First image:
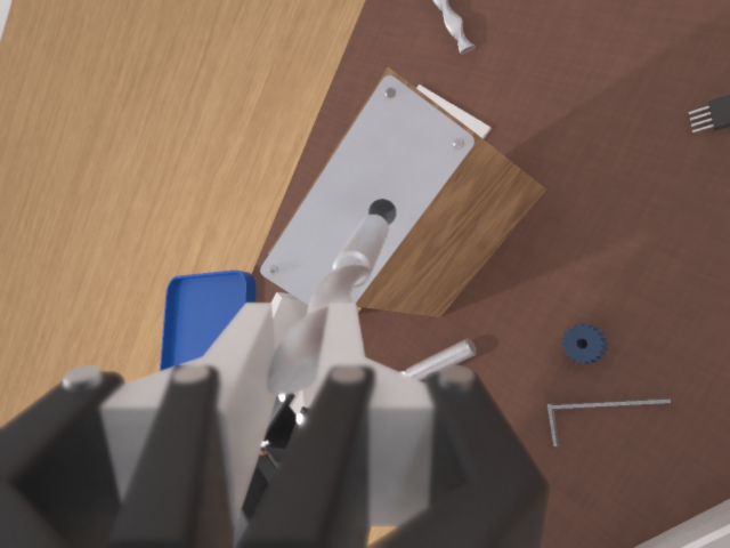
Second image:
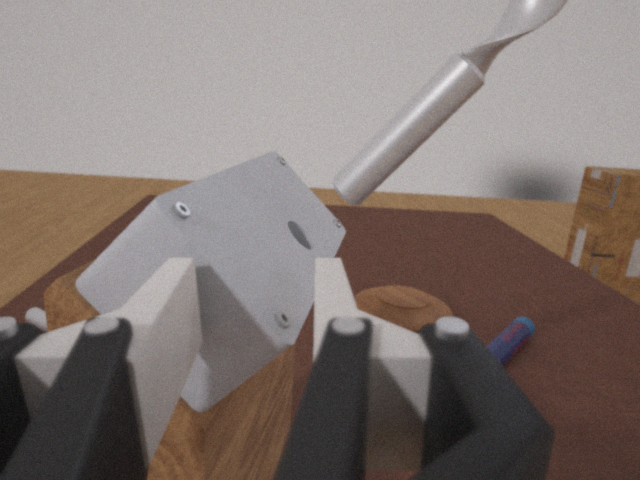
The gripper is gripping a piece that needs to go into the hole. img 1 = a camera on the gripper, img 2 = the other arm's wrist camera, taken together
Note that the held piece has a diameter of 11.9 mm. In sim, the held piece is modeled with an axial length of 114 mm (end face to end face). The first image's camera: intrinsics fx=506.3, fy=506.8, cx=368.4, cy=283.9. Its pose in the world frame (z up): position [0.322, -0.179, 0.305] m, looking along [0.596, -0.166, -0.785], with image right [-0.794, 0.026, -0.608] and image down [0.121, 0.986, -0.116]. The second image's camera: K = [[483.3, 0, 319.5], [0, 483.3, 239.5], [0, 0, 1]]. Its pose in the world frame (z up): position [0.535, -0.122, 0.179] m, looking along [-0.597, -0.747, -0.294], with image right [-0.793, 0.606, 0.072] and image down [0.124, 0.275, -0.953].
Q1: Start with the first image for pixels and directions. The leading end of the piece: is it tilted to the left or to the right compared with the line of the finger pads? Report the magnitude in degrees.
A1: right, 8.3 deg

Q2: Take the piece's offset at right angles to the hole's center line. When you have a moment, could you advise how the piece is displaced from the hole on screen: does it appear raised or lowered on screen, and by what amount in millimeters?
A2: Lowered, 2 mm

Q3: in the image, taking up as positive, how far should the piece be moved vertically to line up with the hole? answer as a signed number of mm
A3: +2 mm

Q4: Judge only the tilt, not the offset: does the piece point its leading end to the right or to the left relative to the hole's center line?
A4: right

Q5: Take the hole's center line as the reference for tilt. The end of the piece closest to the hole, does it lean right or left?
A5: It leans right.
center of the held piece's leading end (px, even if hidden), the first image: (374, 228)
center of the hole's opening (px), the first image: (382, 212)
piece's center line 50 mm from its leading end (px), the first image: (352, 269)
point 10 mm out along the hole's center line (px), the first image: (381, 218)
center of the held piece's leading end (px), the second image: (344, 193)
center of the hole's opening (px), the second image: (300, 235)
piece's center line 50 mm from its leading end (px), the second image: (469, 68)
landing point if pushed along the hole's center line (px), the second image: (296, 234)
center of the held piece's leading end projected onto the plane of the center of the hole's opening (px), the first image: (376, 216)

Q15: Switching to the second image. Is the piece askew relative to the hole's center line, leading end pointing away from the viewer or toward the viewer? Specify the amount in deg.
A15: away, 3.0 deg

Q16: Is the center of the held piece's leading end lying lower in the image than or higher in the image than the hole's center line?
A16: higher

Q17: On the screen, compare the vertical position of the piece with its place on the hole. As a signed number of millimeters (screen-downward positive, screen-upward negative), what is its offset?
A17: -1 mm
